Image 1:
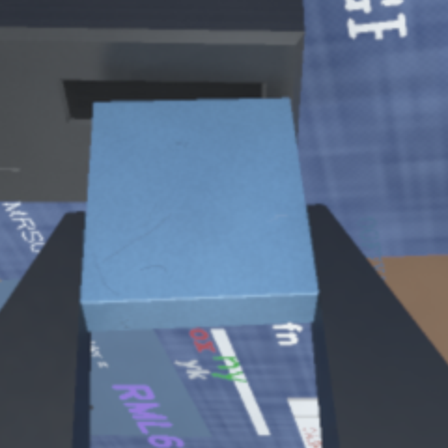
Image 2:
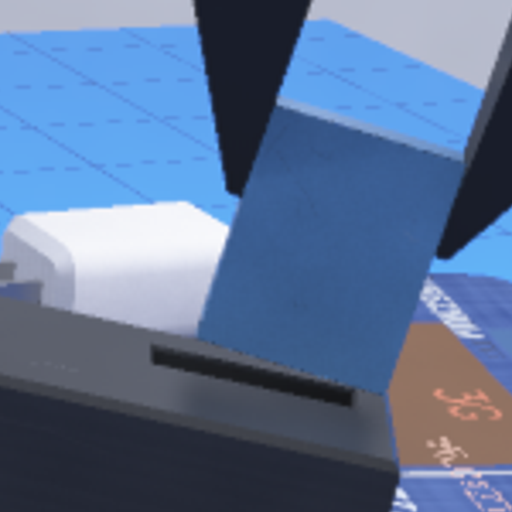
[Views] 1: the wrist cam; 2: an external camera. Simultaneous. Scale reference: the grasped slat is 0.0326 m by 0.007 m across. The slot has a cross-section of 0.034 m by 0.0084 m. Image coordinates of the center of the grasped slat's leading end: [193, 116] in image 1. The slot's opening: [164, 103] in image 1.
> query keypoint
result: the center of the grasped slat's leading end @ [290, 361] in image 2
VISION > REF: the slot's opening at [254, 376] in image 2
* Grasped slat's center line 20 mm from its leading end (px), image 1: [196, 200]
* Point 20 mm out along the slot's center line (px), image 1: [155, 186]
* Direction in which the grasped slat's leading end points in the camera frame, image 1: [-0.08, -0.81, 0.59]
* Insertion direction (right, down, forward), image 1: [0.00, -0.81, 0.59]
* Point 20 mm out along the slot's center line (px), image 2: [282, 264]
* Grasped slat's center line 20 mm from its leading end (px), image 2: [327, 251]
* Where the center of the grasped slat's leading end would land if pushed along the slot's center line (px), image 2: [285, 382]
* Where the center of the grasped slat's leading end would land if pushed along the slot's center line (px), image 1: [194, 101]

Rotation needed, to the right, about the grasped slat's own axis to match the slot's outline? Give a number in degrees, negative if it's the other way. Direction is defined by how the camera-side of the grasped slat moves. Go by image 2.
1

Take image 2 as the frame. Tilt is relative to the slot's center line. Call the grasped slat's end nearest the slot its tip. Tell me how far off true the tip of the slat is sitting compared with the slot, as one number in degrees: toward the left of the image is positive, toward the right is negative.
4°

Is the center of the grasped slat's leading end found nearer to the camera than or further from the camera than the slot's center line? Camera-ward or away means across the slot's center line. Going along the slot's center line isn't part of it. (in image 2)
Further

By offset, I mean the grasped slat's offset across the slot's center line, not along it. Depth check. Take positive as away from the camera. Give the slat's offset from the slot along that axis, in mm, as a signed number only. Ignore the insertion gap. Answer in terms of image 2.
+1.1

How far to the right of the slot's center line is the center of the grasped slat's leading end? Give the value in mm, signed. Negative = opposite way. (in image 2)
5.2

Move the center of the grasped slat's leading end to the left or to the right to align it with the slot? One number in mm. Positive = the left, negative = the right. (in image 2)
5.2
